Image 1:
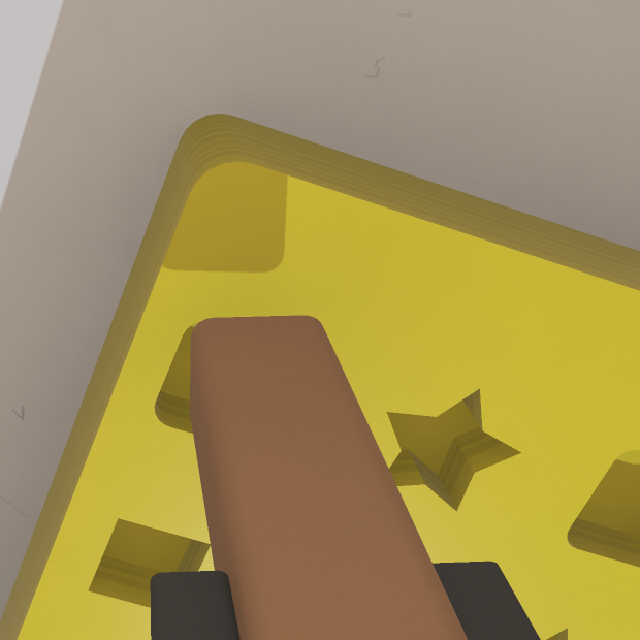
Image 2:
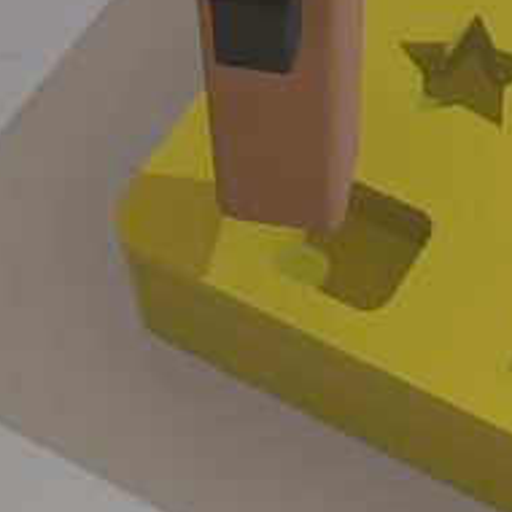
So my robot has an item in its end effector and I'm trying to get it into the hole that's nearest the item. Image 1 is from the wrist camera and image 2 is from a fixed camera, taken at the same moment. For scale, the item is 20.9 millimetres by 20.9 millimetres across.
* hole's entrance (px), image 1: (228, 387)
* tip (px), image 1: (255, 373)
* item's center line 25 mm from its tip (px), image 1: (285, 474)
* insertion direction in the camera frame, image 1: [0.02, -0.38, 0.92]
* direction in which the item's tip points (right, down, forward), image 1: [-0.01, -0.41, 0.91]
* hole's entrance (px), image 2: (351, 241)
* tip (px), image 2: (289, 174)
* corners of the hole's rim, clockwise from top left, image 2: (327, 167), (441, 219), (377, 319), (260, 263)
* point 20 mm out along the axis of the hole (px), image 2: (349, 172)
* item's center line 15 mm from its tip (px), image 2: (287, 116)
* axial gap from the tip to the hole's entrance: 1.35 cm
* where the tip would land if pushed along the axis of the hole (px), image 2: (293, 220)
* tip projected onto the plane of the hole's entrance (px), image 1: (245, 333)
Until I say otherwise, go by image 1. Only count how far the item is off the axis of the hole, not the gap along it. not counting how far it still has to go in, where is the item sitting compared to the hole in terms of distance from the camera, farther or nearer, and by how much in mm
nearer, 9.9 mm
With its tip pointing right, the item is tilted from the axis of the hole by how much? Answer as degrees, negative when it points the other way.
-1
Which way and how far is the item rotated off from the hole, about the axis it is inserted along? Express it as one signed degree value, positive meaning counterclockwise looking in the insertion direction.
+20°
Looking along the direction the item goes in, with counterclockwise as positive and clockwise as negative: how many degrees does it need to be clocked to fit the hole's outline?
-20°
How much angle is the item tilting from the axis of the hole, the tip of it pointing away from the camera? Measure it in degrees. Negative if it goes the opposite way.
-2
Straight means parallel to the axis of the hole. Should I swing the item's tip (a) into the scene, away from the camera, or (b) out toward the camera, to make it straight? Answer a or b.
a
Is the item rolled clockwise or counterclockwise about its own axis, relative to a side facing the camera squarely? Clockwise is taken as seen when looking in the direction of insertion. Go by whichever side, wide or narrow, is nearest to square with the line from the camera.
clockwise
